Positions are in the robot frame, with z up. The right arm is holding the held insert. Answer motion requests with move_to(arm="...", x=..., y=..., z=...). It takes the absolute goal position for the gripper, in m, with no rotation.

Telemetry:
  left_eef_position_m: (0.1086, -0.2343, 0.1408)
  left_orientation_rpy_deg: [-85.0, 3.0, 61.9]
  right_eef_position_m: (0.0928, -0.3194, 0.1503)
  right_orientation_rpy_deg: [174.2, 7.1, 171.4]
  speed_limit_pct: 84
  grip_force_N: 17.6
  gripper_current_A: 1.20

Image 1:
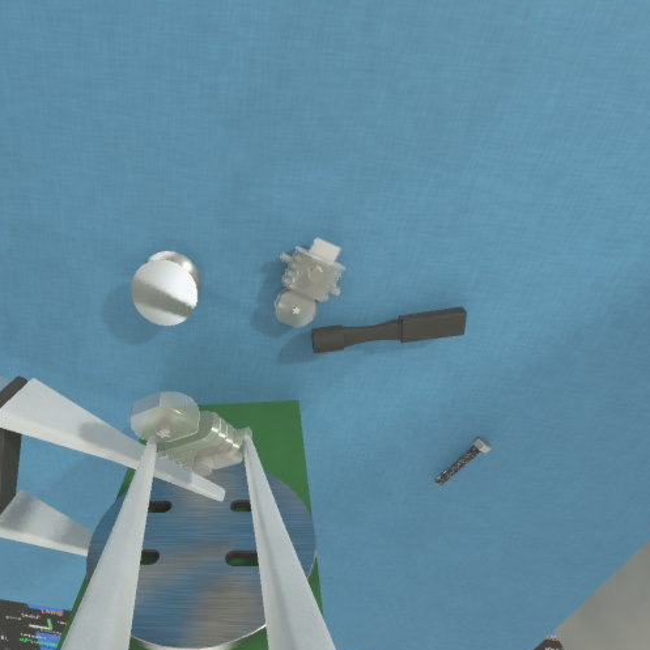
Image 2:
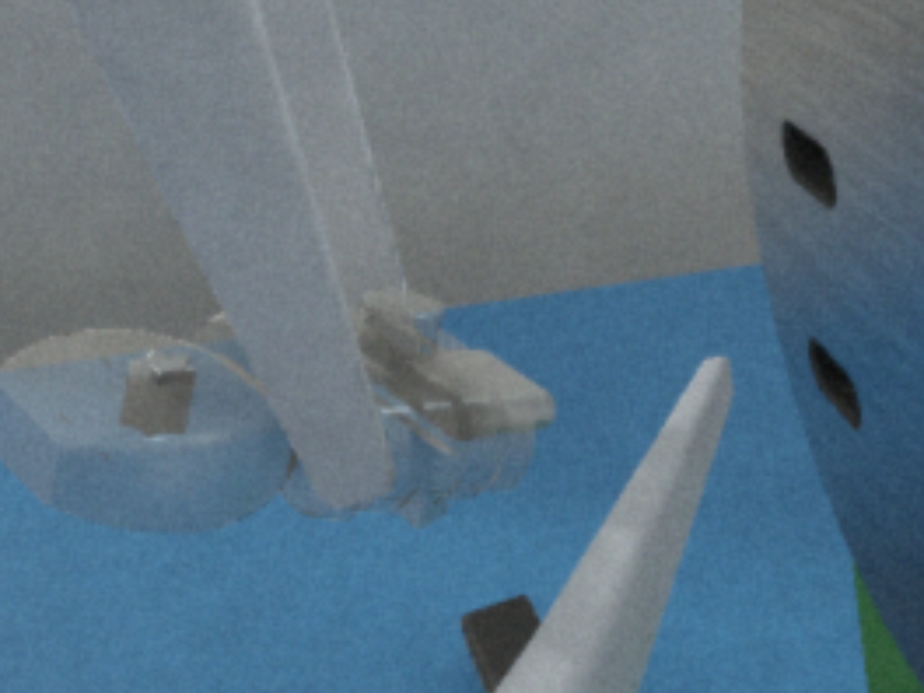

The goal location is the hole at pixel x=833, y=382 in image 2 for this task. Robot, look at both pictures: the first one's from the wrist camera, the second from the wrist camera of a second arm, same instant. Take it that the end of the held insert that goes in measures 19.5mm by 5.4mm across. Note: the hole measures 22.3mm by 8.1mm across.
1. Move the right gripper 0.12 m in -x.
move_to(arm="right", x=-0.0272, y=-0.3194, z=0.1503)
